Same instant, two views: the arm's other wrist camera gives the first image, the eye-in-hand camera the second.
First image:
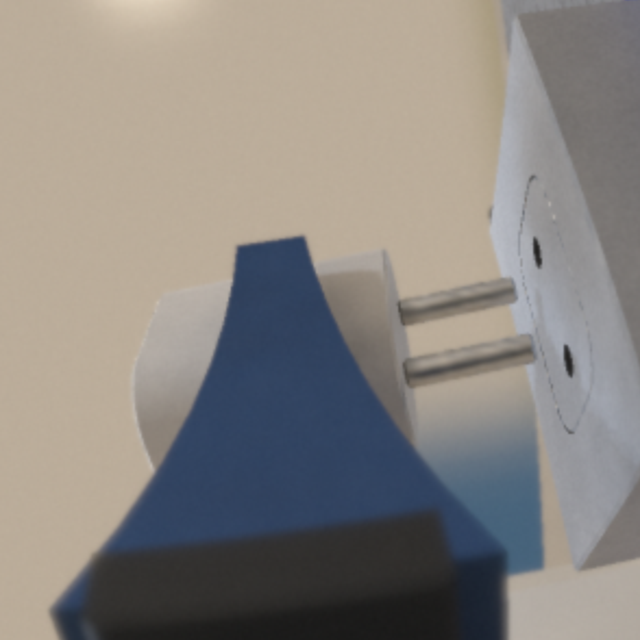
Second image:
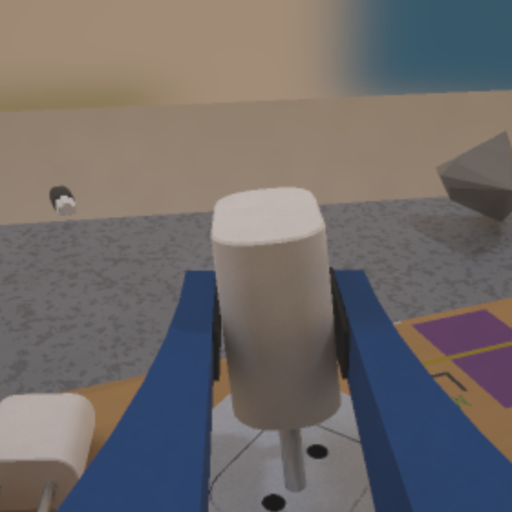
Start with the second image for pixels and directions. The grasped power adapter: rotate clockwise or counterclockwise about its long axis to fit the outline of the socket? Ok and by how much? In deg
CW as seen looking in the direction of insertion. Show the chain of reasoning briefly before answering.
Across its tip, its midline runs from [283, 460] to [302, 458]
Matched to the socket, that would run from [284, 457] to [301, 462]
So it's rolled about 35° counterclockwise
Answer: clockwise, 35°
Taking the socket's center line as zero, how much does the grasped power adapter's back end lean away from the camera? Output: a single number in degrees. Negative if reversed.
6
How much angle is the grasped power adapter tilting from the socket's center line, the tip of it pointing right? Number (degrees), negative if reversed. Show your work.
Tip at [292, 459]
50 mm back along its center line: [268, 241]
If it were straight, that would be at [296, 249]
The difference has a component of 28.8 px left
At about 5.02 px/mm, that's 28.8 / 5.02 = 5.7 mm
Its back end leans asin(5.7 / 50) = 7° that way, so its tip points right
Answer: 7
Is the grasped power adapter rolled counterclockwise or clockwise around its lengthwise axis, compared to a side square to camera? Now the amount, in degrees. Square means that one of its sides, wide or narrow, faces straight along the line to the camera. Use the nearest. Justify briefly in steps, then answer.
Across its tip, its midline runs from [283, 460] to [302, 458]
Square to the camera, that would run from [283, 460] to [302, 458]
So it's rolled about 0°
Answer: 0°
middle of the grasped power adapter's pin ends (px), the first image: [524, 316]
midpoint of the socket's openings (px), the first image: [552, 305]
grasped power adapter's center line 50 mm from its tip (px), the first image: [204, 380]
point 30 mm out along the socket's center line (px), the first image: [356, 338]
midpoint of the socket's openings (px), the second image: [296, 476]
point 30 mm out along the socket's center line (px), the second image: [299, 357]
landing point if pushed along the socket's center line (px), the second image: [292, 476]
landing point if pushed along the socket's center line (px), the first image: [553, 311]
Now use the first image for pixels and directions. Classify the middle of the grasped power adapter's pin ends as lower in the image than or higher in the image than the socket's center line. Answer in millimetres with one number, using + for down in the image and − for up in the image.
0.9
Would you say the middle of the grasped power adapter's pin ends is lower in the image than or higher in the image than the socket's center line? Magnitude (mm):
lower, 0.9 mm
